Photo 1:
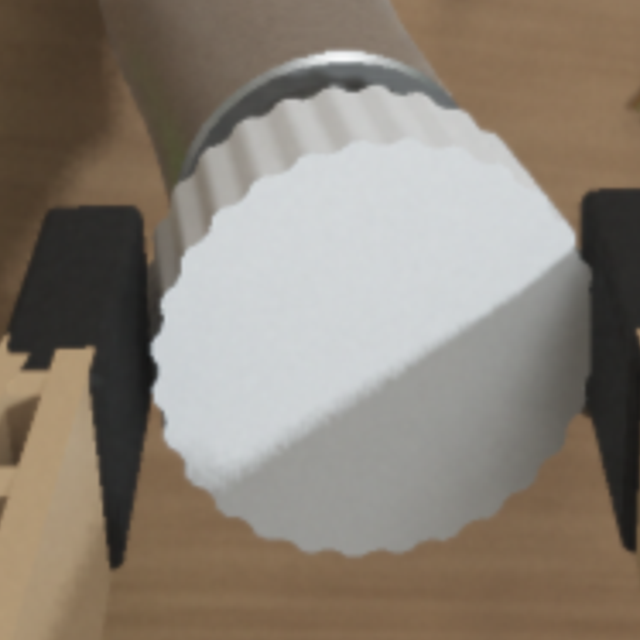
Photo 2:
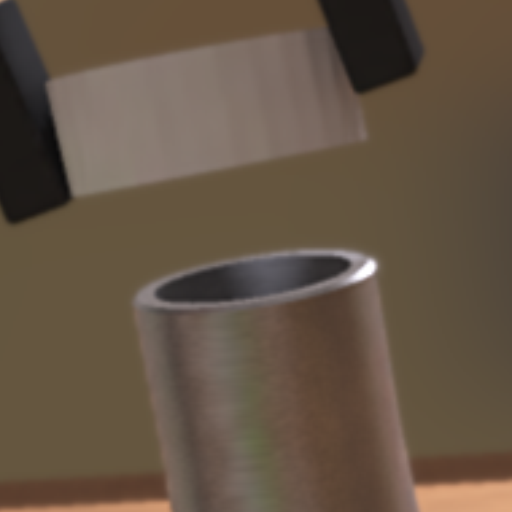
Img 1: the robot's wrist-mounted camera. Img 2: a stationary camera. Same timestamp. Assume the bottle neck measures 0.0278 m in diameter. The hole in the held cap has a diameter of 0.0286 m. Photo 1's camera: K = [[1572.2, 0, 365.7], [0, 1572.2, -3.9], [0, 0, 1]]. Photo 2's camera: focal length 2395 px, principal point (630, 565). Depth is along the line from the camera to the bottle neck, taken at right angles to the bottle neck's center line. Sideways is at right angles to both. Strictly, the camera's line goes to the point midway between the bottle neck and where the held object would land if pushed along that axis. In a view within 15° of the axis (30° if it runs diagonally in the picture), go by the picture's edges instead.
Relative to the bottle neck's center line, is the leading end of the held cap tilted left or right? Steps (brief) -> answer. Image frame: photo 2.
Leading end at (221, 167)
10 mm back along its center line: (201, 78)
If it were straight, that would be at (204, 78)
The difference has a component of 3.6 px left
At about 9.08 px/mm, that's 3.6 / 9.08 = 0.4 mm
Its rear end leans asin(0.4 / 10) = 2° that way, so its leading end points right
=> Right
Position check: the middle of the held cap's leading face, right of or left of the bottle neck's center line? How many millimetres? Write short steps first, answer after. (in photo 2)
Leading end at (221, 167), bottle neck at (253, 278)
Gap along the axis ≈ 13.0 mm
Pushed straight on, it lands at (241, 280)
Its miss has a component of 12.1 px left
Scale that way ≈ 8.84 px/mm
Offset = 12.1 / 8.84 = 1.4 mm
=> 1.4 mm left
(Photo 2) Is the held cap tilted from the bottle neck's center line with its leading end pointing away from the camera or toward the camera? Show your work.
If it were straight, the held cap would be seen about 82° from end-on
It's seen about 90° from end-on
Its rear end leans 90 - 82 = 8° away from the camera, so its leading end points toward the camera
=> Toward
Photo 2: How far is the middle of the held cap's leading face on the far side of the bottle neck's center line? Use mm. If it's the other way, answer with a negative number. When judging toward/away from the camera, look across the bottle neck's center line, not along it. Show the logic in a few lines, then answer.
Photo 2: leading end at (221, 167), bottle neck at (253, 278)
Photo 1: leading end at (352, 282), bottle neck at (332, 199)
Let g be the gap along the axis, d the offset away from photo 2's camera, and s the offset to the right in photo 2
s ≈ -1.4 mm
In photo 2 it looks 12.7 mm out along the axis: 0.98 g + 0.19 d = 12.7
In photo 1 it looks 6.8 mm out along the axis: 0.52 g - 0.84 d + 0.16 s = 6.8
Solving: g = 13.0 mm, d = -0.3 mm
=> -0.3
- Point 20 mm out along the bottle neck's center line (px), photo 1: (389, 322)
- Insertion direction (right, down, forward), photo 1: [-0.24, -0.36, 0.90]
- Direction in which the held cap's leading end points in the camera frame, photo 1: [-0.18, -0.24, 0.95]
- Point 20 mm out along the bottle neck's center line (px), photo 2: (221, 103)
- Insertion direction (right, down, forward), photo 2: [0.12, 0.94, 0.33]
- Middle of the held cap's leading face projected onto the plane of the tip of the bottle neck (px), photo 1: (317, 206)
